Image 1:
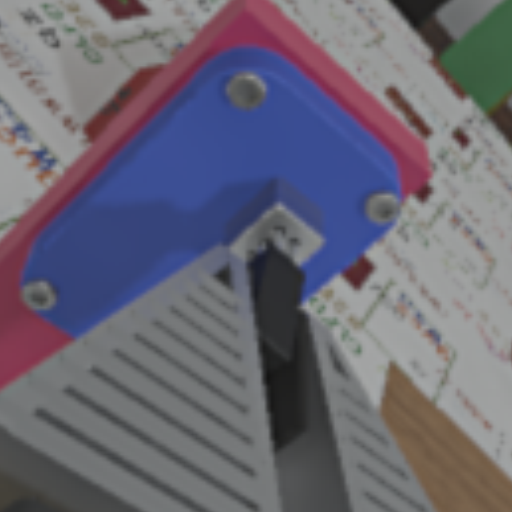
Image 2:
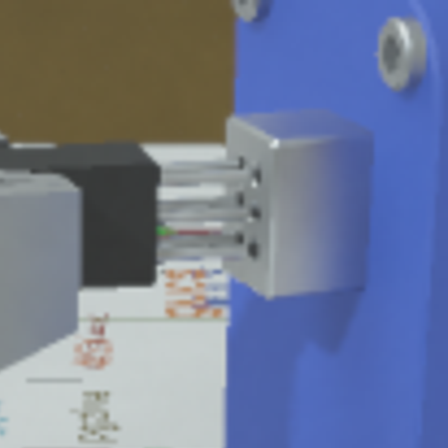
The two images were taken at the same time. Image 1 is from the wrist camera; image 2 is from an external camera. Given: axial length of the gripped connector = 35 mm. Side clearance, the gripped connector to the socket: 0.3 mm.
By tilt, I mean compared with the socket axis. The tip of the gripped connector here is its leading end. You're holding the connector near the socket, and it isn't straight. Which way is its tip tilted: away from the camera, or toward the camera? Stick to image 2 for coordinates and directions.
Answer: toward

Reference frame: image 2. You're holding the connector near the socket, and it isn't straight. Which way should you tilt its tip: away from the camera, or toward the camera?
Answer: away

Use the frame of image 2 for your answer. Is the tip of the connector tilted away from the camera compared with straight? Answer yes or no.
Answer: no
